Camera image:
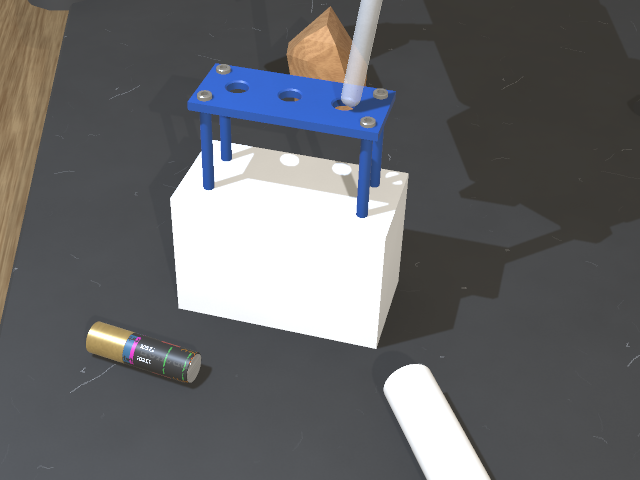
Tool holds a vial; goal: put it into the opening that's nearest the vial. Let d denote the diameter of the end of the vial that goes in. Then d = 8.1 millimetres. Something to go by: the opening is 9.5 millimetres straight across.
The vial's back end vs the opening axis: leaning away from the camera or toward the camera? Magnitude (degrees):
away, 8°

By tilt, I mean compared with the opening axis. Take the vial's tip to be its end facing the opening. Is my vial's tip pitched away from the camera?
No.

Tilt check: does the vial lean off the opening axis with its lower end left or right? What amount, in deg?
left, 9°

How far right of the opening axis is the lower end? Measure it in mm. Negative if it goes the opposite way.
2.1

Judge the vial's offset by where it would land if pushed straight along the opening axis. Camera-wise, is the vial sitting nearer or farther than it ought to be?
nearer

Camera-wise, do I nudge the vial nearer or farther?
farther
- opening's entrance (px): (344, 103)
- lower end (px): (349, 105)
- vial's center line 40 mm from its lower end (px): (369, 11)
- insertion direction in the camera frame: [-0.02, 0.79, 0.62]
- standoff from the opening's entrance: 1.9 mm
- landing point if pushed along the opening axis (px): (348, 109)
